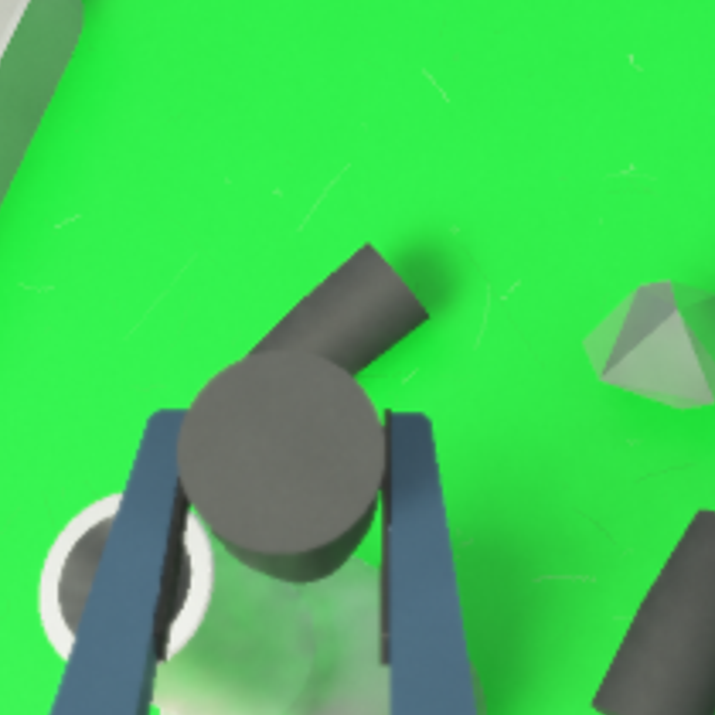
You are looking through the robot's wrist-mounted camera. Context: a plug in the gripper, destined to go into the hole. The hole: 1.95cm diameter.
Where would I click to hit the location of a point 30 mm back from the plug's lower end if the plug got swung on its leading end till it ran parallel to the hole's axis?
(201, 437)
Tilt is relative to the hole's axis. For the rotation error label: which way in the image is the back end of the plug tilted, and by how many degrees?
Right, 17°
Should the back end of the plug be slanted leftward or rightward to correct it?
It should be slanted leftward.
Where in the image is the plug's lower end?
(299, 522)
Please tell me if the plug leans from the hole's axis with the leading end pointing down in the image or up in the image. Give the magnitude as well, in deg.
Up, 8°
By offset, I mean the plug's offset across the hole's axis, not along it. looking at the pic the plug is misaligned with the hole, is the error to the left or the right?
to the right
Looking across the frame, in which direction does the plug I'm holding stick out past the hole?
To the right.
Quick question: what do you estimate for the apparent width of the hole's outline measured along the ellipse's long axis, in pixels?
149 px
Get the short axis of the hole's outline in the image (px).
126 px
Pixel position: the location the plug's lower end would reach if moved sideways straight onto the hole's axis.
(69, 548)
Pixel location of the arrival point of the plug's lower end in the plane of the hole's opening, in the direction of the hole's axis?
(341, 558)
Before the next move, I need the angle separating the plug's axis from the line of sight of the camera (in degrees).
10°
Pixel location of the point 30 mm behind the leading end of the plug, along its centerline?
(286, 470)
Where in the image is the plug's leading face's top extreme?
(300, 462)
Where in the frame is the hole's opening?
(123, 581)
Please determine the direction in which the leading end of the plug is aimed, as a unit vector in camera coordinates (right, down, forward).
[0.02, 0.28, 0.96]
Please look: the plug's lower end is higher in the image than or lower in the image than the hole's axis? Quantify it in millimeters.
Higher, 0.3 mm
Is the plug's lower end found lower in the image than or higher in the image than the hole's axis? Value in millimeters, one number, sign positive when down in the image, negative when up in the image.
-0.3
